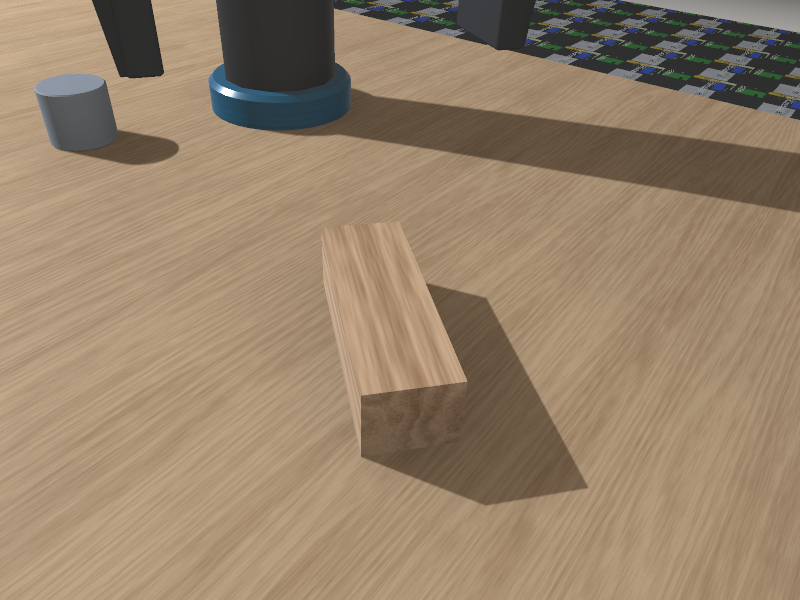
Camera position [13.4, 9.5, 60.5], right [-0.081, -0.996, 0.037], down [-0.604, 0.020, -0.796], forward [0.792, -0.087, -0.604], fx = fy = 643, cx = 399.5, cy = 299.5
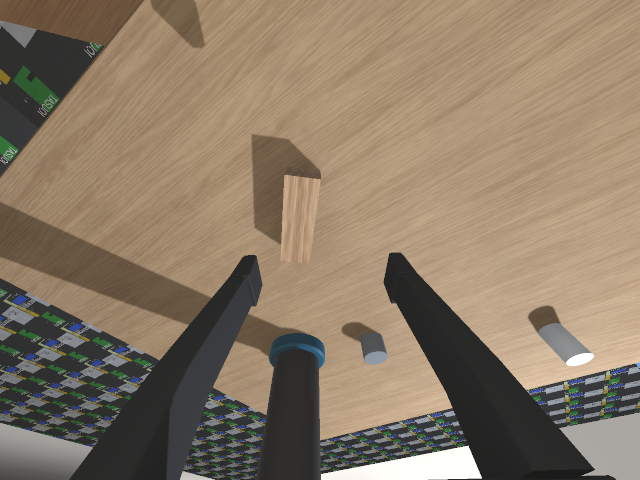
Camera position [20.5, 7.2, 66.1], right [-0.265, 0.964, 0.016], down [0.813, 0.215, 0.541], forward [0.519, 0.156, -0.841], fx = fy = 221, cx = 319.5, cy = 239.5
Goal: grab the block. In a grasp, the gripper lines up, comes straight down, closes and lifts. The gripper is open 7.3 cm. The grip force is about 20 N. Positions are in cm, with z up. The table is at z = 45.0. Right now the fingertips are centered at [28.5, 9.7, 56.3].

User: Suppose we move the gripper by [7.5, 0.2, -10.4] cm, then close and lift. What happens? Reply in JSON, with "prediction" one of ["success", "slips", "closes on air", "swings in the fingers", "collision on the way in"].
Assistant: {"prediction": "slips"}

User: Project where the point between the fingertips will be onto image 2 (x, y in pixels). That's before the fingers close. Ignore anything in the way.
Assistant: [304, 259]

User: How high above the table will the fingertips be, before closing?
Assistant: 0.9 cm
